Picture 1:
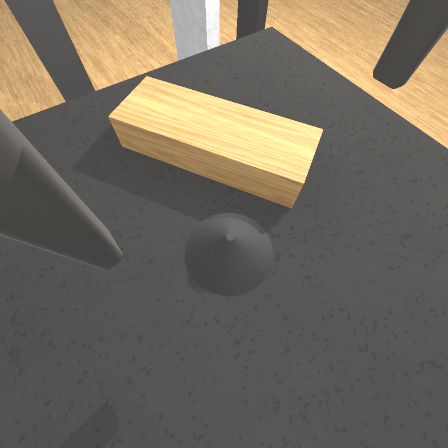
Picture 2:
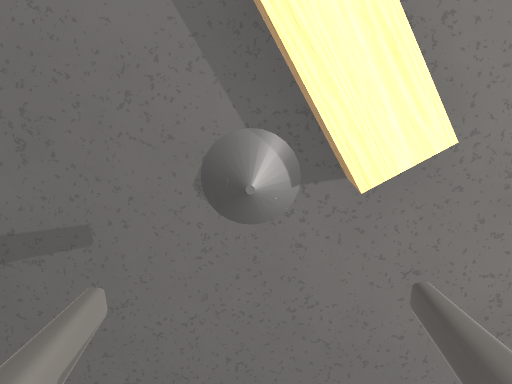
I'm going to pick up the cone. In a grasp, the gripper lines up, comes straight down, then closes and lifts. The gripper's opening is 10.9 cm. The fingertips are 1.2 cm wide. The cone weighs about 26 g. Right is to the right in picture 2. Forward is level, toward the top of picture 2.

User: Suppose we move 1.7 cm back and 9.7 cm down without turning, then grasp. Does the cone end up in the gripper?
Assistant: No

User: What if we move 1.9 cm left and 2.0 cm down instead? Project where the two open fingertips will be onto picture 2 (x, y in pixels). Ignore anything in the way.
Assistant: (79, 271) and (344, 266)

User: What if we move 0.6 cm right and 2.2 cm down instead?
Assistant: (140, 268) and (402, 264)
